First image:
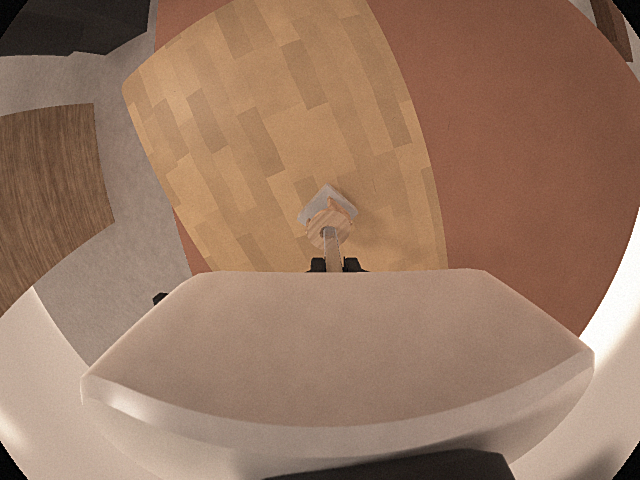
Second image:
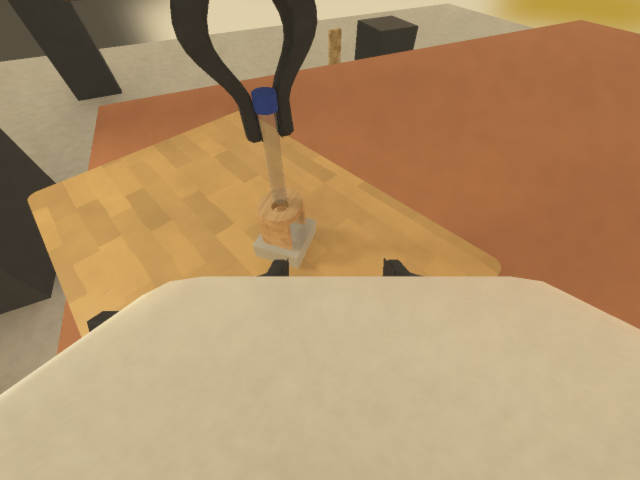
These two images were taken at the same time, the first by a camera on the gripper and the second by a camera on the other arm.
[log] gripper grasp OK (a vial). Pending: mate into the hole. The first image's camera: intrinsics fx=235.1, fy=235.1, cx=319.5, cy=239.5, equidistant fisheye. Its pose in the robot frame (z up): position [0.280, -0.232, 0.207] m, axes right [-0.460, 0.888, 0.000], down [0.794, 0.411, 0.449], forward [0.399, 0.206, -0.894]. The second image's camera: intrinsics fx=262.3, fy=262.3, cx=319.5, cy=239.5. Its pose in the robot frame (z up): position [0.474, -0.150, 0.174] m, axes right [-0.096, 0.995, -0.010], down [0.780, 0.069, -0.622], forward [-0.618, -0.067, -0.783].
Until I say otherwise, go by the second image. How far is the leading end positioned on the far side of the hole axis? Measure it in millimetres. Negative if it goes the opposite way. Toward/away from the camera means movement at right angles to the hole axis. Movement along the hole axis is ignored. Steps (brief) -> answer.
The second image: leading end at [280, 199], hole at [279, 205]
The first image: leading end at [329, 231], hole at [327, 233]
Let g be the gap along the axis, d the offset away from the second image's camera, and s the offset to the right in the second image
s ≈ 0.9 mm
In the second image it looks 4.3 mm out along the axis: 0.73 g + 0.69 d = 4.3
In the first image it looks -1.0 mm out along the axis: 0.42 g - 0.88 d + 0.22 s = -1.0
Solving: g = 3.2 mm, d = 2.9 mm
So: 2.9
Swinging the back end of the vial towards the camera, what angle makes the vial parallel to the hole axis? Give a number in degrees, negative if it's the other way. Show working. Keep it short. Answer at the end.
Leading end at [280, 199]
50 mm back along its center line: [269, 131]
If it were straight, that would be at [268, 131]
The difference has a component of 0.1 px further from the camera
At about 0.95 px/mm, that's 0.1 / 0.95 = 0.1 mm
Its back end leans asin(0.1 / 50) = 0° that way
So: 0
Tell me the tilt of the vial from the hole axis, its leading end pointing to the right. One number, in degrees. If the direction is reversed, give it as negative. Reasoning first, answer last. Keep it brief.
Leading end at [280, 199]
50 mm back along its center line: [269, 131]
If it were straight, that would be at [268, 131]
The difference has a component of 1.1 px to the right
At about 1.83 px/mm, that's 1.1 / 1.83 = 0.6 mm
Its back end leans asin(0.6 / 50) = 1° that way, so its leading end points to the left
So: -1
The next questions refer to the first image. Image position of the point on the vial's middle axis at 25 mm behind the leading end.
[331, 247]
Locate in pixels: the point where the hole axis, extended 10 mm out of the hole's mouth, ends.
[328, 239]
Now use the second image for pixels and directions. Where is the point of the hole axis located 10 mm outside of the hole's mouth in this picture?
[278, 194]
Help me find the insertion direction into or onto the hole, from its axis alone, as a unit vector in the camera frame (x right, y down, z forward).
[0.01, 0.62, 0.78]
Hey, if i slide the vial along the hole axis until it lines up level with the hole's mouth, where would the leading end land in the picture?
[280, 202]
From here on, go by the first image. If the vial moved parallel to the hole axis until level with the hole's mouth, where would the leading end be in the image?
[329, 230]
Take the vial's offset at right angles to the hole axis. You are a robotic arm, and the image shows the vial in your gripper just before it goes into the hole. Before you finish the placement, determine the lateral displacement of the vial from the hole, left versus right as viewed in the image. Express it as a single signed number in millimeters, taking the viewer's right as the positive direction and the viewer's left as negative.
+1.6 mm
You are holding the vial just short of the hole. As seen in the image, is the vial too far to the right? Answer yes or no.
Yes
